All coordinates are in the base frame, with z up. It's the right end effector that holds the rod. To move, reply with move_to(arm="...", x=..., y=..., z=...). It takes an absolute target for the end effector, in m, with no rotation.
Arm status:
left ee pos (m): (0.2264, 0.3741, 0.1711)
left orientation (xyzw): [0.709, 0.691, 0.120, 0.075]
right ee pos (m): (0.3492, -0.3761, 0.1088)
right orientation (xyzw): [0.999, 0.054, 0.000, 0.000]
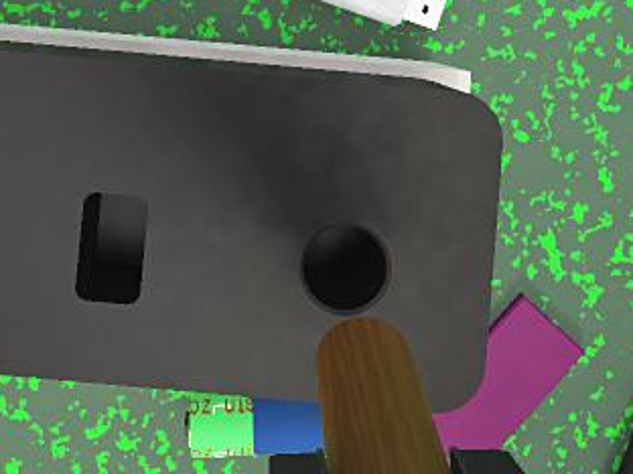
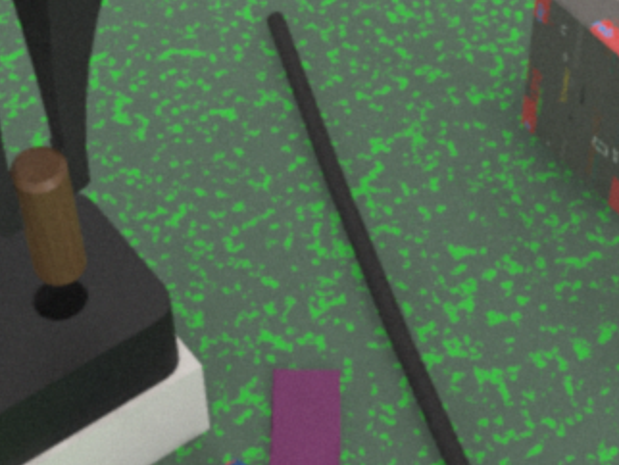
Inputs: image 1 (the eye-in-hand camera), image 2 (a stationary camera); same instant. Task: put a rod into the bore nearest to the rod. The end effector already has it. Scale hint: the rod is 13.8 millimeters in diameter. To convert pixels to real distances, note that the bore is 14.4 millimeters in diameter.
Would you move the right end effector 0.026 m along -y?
move_to(arm="right", x=0.3492, y=-0.4021, z=0.1088)
